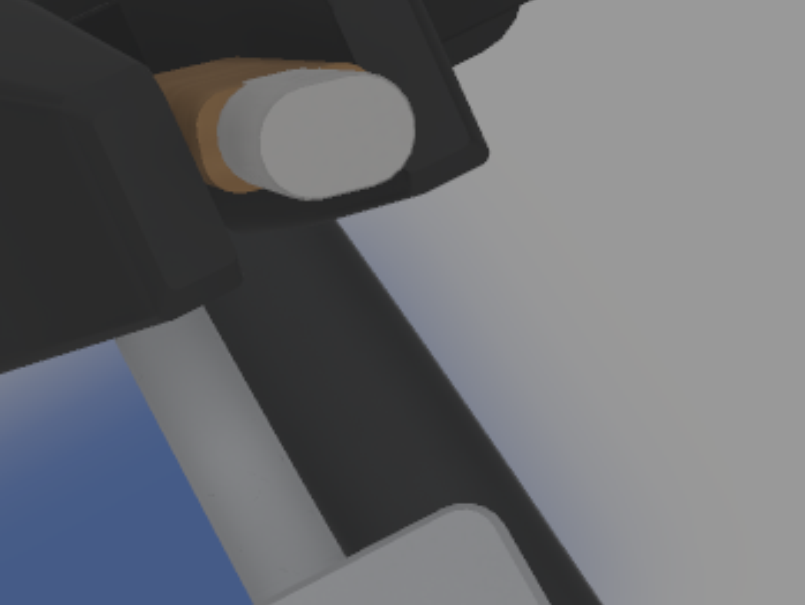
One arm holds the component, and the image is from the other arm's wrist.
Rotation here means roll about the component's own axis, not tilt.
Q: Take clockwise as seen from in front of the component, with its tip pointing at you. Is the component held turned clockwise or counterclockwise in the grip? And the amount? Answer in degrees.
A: 12° clockwise

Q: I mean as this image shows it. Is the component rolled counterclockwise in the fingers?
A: No
